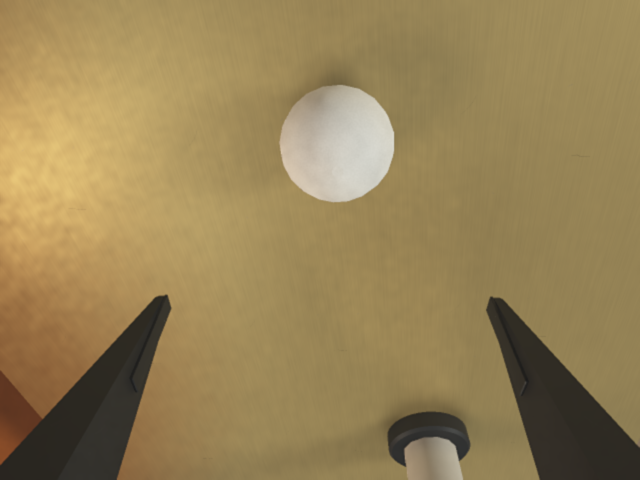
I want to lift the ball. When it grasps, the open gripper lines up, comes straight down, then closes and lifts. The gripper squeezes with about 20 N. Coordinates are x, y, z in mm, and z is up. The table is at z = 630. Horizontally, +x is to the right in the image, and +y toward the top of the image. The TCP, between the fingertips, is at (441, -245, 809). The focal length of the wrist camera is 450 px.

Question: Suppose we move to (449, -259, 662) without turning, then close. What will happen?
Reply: It's held firmly, and lifts cleanly.

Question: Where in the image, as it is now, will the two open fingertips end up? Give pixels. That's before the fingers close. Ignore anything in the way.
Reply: (256, 149) and (426, 149)

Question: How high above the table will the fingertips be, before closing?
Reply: 32 mm

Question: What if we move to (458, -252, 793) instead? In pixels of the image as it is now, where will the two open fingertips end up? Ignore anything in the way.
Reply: (232, 284) and (516, 285)

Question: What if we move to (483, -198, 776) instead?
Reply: (297, 127) and (619, 127)
